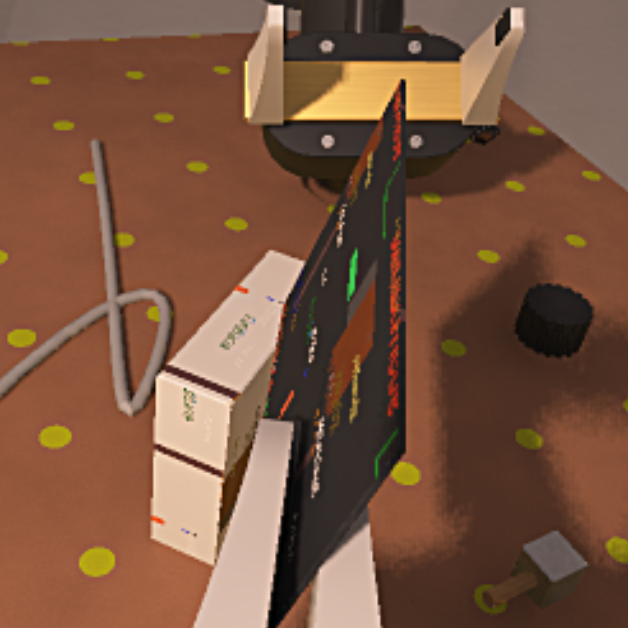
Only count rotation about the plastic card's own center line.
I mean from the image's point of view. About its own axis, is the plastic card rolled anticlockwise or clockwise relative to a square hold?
Clockwise
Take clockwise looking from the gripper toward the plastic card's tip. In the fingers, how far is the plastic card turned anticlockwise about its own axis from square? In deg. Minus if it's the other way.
-16.9
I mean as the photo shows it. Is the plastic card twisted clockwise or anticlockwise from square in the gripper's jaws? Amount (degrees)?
Clockwise, 16.9°
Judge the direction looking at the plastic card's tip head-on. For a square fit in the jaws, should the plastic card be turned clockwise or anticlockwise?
Clockwise
